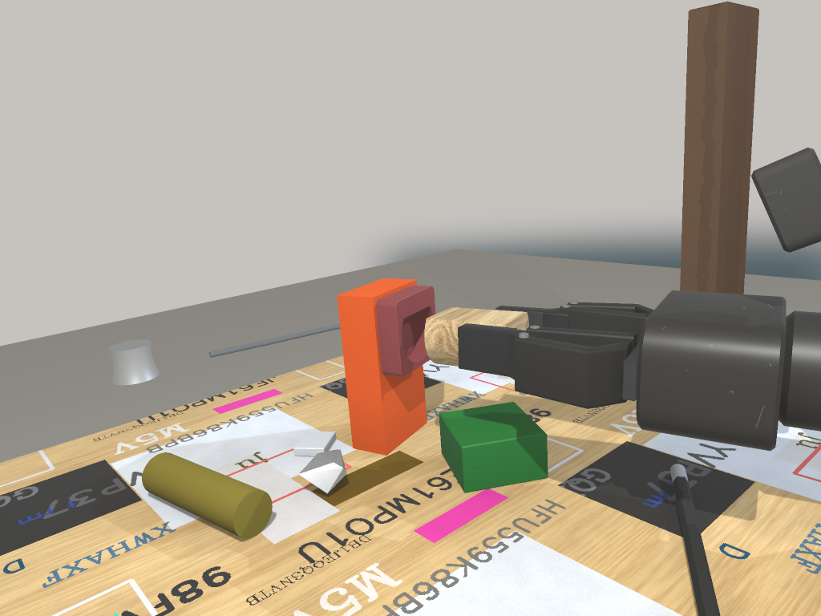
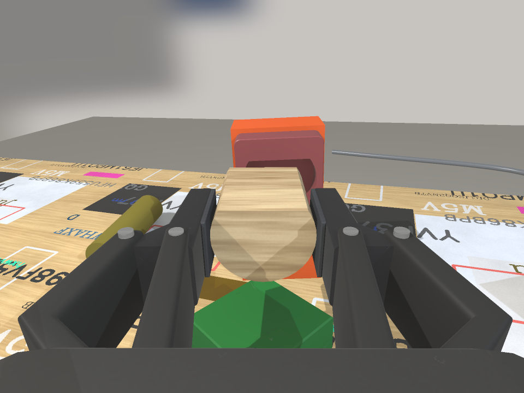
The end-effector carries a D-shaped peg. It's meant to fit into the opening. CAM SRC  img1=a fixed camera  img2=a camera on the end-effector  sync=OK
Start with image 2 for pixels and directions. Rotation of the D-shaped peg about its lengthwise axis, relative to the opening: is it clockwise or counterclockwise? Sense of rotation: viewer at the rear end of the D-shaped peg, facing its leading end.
Clockwise
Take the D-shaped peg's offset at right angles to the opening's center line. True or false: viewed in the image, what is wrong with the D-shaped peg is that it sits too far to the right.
False
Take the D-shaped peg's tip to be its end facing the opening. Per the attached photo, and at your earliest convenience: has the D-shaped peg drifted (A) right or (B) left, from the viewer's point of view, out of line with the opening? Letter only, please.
B
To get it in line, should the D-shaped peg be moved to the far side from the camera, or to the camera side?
To the far side from the camera, 3.7 mm.
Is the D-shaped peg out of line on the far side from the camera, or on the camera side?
On the camera side, 3.7 mm.
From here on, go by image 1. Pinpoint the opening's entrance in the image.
(418, 330)
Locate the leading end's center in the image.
(440, 330)
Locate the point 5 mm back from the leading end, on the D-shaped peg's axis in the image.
(448, 331)
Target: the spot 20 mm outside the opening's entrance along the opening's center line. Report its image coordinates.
(447, 332)
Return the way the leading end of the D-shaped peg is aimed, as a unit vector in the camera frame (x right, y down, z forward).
[-0.86, -0.06, 0.51]
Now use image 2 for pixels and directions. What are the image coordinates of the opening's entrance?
(279, 180)
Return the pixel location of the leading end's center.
(263, 189)
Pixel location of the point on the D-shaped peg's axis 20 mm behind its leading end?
(263, 206)
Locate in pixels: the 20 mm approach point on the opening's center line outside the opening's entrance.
(281, 195)
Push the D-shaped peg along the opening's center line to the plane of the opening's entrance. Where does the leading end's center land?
(263, 174)
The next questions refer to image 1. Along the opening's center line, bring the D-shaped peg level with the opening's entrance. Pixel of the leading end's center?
(410, 328)
